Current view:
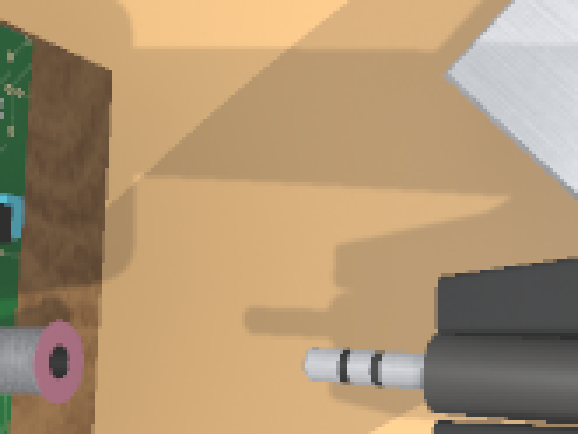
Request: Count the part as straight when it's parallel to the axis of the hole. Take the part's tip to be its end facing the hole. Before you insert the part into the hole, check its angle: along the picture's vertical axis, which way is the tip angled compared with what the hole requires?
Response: Up
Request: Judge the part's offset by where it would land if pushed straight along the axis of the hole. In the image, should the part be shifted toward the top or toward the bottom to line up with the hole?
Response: Toward the bottom
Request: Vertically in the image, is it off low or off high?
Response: High
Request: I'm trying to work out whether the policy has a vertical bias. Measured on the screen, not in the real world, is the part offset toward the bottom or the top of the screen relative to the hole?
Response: Top
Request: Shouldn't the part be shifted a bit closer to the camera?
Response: Yes
